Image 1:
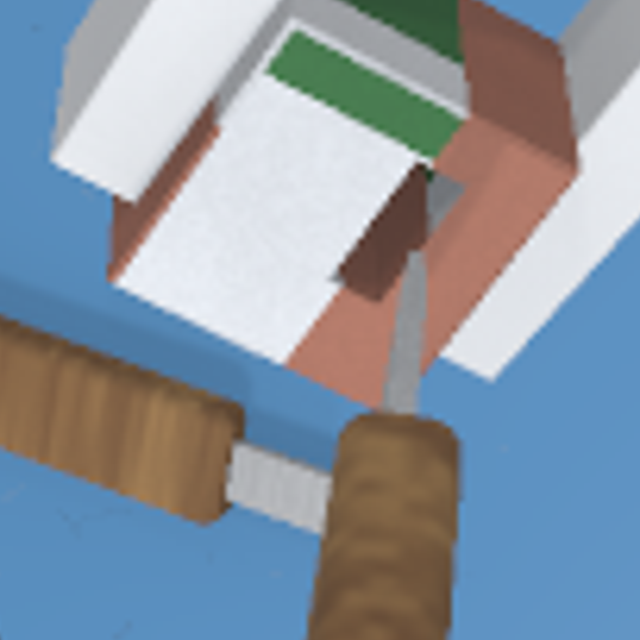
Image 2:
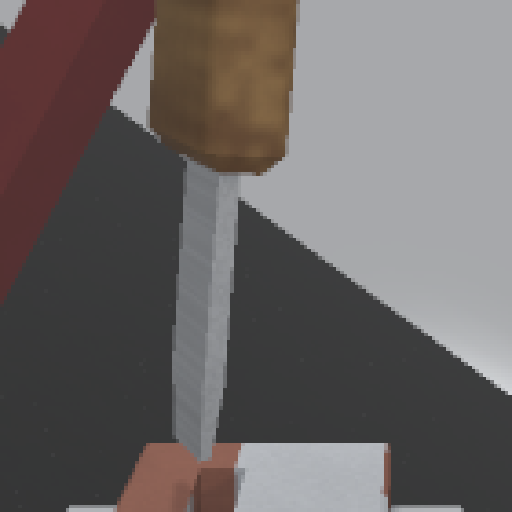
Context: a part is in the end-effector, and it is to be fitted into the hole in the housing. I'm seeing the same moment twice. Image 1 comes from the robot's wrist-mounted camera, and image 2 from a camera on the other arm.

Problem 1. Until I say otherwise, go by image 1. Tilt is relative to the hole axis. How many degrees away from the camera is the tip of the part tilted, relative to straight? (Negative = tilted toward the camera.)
1.7°
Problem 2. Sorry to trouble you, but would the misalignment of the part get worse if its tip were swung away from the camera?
Yes
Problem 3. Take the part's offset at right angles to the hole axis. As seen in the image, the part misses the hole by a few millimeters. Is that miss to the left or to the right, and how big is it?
To the right, 0.7 mm
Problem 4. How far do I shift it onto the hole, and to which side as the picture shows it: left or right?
0.7 mm to the left
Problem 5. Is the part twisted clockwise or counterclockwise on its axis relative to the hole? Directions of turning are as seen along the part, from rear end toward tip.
Counterclockwise
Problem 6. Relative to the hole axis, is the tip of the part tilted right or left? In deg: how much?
5.4° right
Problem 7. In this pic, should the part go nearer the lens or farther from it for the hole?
Nearer
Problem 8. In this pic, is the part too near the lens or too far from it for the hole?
Too far
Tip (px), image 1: (409, 297)
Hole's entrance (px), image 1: (397, 234)
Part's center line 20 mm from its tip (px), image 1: (394, 440)
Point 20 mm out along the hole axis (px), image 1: (406, 377)
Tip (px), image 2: (191, 448)
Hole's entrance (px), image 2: (216, 489)
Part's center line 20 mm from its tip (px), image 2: (205, 260)
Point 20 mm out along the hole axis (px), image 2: (212, 300)
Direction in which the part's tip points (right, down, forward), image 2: [-0.09, 0.98, 0.19]
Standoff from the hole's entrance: 3.5 mm
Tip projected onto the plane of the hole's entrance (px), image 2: (192, 480)
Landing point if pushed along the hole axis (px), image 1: (407, 273)
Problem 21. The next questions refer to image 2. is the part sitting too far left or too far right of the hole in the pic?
too far left
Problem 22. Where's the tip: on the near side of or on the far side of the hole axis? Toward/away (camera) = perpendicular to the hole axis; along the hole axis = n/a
Far side
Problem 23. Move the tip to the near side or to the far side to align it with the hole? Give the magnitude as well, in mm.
3.1 mm to the near side
